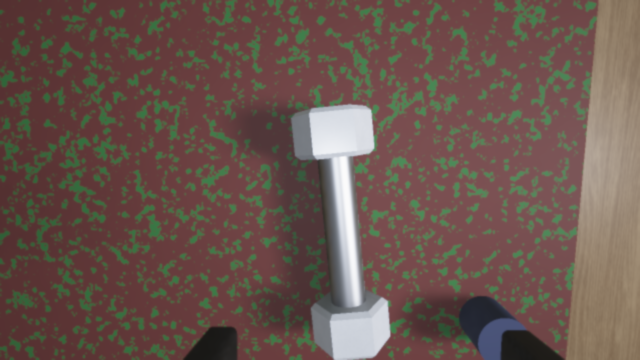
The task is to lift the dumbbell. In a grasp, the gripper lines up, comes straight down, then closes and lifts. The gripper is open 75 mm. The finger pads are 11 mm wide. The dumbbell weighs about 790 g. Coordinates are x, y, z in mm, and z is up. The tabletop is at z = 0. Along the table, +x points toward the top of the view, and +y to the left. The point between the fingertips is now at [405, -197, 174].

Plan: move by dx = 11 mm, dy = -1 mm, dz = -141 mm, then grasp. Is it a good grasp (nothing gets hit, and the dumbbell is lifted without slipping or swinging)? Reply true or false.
false
